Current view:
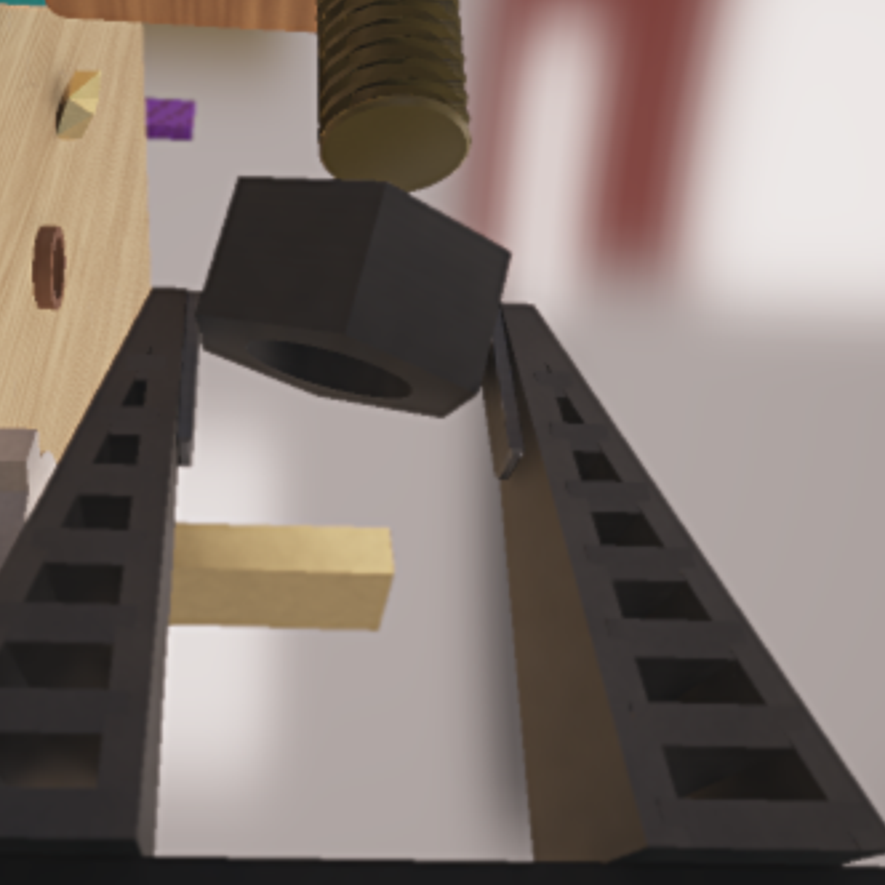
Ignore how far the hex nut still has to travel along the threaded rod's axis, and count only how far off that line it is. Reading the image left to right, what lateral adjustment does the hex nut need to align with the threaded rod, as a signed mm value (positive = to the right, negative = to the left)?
+4.0 mm
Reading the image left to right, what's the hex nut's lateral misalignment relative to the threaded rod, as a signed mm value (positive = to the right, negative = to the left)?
-4.0 mm
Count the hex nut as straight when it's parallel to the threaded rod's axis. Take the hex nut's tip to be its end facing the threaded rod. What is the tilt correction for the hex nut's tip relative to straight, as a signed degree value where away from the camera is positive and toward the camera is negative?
+11°
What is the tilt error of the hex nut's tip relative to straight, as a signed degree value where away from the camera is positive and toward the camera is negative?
-11°
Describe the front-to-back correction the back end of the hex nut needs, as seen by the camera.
Leaning toward the camera
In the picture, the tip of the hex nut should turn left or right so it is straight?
left
